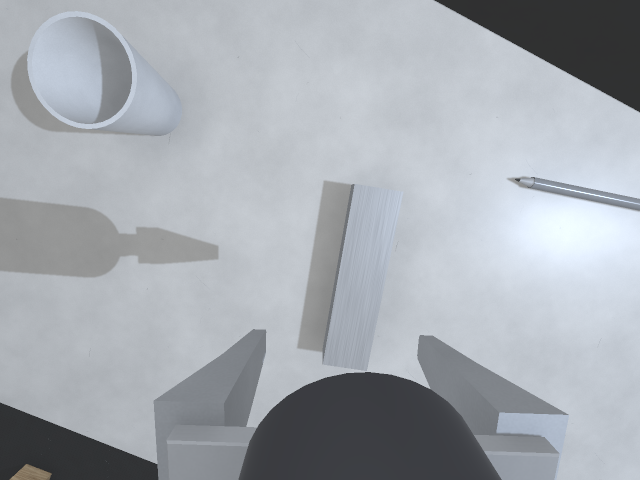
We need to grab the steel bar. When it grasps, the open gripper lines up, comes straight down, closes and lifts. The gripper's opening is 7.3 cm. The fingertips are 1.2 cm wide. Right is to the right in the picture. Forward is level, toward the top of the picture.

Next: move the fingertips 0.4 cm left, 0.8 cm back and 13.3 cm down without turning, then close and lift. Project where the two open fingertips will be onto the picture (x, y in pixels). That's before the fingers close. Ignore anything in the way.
(287, 276) and (366, 279)

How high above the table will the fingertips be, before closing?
1.6 cm

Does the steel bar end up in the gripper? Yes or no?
No
